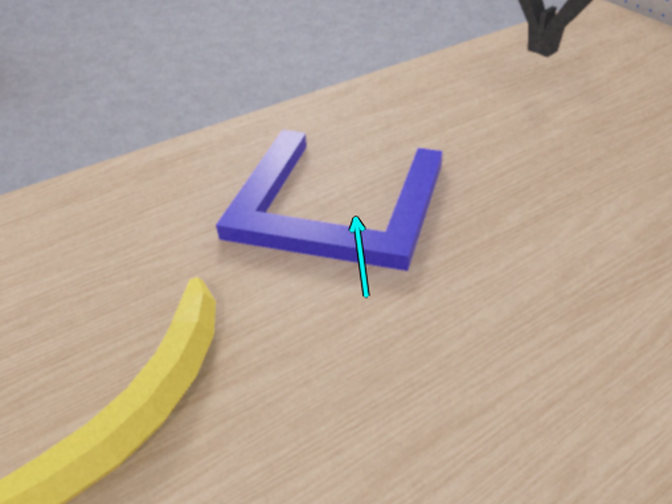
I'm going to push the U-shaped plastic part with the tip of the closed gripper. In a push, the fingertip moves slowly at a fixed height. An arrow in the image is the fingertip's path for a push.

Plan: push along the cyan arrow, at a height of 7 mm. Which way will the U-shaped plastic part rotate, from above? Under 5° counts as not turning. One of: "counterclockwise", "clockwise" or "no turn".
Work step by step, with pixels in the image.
The push goes from [366, 295] to [355, 219].
In the image, it goes mostly up.
The center of mass is at [331, 204].
The push's line passes right of the center of mass.
Pushing up, right of the center of mass, turns it counterclockwise.
Answer: counterclockwise
